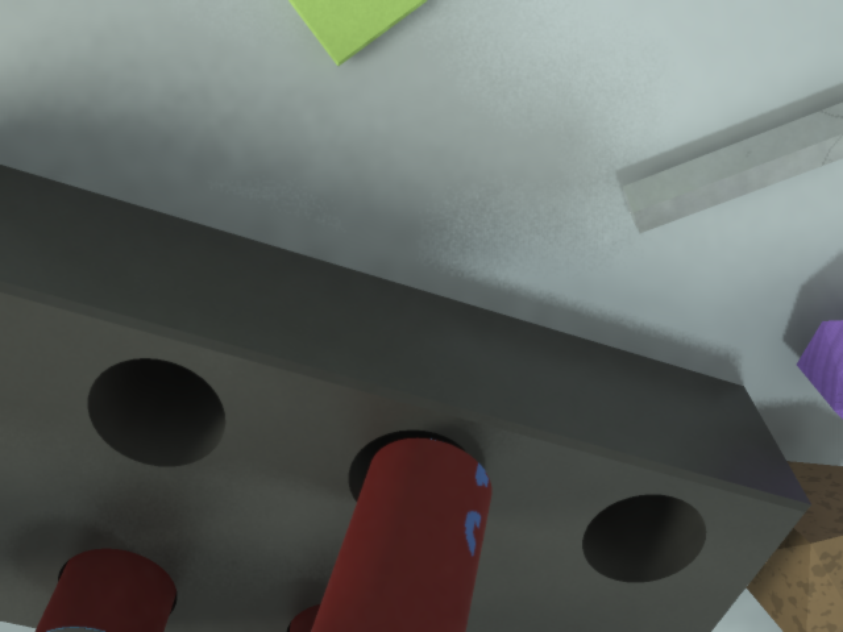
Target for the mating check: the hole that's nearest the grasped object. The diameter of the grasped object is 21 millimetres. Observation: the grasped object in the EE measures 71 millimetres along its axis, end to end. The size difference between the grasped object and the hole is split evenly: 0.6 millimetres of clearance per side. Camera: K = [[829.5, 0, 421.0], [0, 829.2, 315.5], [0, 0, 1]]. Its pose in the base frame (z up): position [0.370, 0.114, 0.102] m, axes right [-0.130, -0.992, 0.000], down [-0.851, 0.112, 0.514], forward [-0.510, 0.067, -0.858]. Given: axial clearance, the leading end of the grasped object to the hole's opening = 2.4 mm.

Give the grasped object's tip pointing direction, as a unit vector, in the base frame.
[0.07, -0.22, -0.97]
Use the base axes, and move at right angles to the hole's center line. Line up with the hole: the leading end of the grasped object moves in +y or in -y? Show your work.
Move right ≈ -3.0 mm, along [-0.13, -0.99, 0.00]
Move away from the camera ≈ 1.9 mm, along [-0.99, 0.13, 0.00]
y: -3.0 × -0.99 + 1.9 × 0.13 = 3.2 mm
Answer: +y
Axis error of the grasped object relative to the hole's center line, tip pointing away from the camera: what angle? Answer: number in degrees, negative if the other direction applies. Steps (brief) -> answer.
If it were straight, the grasped object would be seen about 42° from end-on
It's seen about 49° from end-on
Its tail end leans 49 - 42 = 7° away from the camera, so its tip points towards the camera
Answer: -7
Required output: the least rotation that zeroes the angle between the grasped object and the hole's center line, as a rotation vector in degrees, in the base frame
[13, 4, 0]
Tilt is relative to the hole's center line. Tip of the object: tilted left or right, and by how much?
Right by 12°
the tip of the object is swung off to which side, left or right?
right
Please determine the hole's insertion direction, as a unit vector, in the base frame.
[0.00, 0.00, -1.00]
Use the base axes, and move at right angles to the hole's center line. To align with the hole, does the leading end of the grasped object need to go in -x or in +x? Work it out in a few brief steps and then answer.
Move right ≈ -3.0 mm, along [-0.13, -0.99, 0.00]
Move away from the camera ≈ 1.9 mm, along [-0.99, 0.13, 0.00]
x: -3.0 × -0.13 + 1.9 × -0.99 = -1.5 mm
Answer: -x
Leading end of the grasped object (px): (430, 481)
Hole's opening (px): (413, 480)
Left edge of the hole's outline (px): (348, 480)
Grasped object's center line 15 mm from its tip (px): (410, 554)
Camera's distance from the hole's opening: 14.5 cm
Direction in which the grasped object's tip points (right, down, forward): [0.21, -0.59, 0.78]
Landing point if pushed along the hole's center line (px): (430, 472)
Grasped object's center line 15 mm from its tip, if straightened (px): (431, 549)
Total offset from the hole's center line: 3.5 mm
